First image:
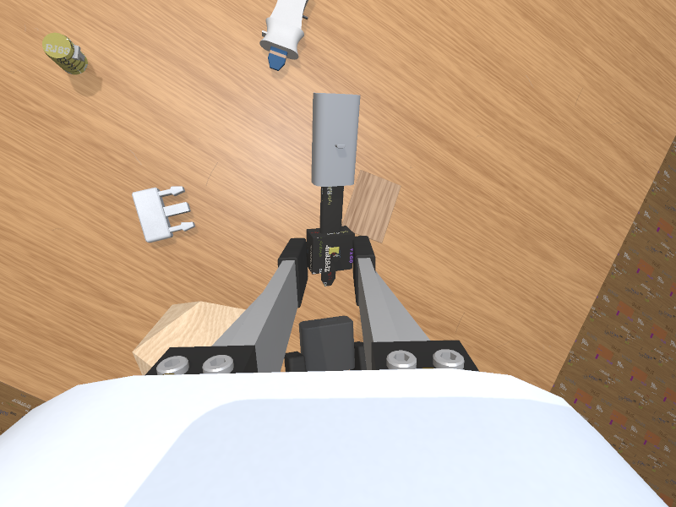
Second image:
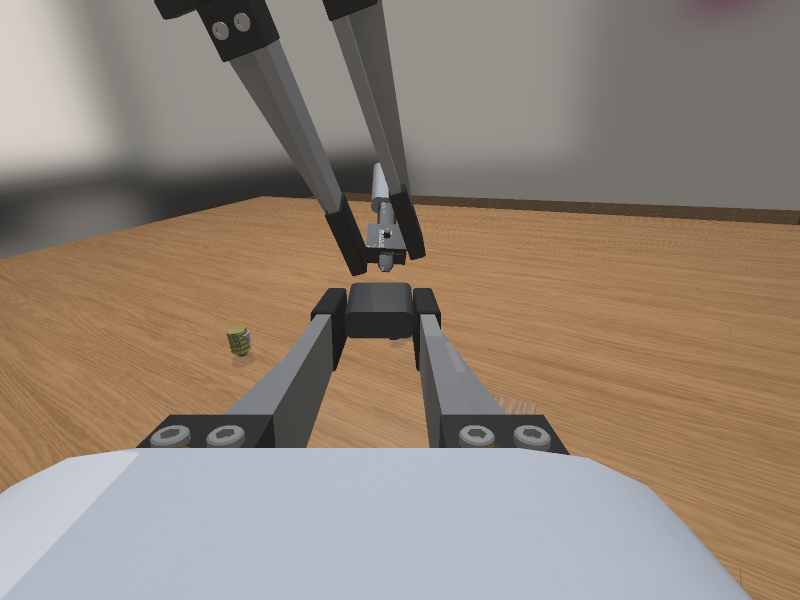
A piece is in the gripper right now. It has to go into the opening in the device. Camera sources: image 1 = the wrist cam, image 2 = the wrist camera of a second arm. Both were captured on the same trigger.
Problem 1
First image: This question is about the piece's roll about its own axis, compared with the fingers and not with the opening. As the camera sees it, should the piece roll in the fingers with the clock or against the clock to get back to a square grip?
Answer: with the clock

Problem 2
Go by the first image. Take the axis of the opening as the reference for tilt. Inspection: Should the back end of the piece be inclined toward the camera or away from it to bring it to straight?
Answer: The back end should be inclined 18° away from the camera.

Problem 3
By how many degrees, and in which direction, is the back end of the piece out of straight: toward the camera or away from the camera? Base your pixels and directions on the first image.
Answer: 18°, toward the camera

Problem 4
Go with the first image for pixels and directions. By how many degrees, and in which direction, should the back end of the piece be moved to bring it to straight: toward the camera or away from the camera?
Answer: 18°, away from the camera

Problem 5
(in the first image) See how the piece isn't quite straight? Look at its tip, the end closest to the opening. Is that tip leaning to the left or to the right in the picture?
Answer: Left

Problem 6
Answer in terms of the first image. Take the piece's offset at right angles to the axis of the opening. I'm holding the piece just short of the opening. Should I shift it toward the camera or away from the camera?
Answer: I should shift it away from the camera.

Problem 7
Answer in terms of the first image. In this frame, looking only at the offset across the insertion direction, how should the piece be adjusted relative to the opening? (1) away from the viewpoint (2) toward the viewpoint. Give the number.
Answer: 1

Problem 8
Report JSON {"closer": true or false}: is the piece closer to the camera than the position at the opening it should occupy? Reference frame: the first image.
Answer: {"closer": true}
